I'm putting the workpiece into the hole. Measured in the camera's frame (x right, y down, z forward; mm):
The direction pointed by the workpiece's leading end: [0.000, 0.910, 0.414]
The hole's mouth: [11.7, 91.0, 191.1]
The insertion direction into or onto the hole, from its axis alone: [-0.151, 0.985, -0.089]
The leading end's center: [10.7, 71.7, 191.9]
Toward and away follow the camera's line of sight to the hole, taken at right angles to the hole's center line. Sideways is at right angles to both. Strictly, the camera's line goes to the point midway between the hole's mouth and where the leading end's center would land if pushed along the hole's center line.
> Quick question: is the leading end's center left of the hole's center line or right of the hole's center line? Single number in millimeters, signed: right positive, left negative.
-3.7

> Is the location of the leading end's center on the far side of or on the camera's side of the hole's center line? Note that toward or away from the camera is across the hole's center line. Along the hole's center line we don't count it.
Camera's side

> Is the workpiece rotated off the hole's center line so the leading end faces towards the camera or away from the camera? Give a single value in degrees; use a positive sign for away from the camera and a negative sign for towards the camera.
30

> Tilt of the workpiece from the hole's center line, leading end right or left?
Right
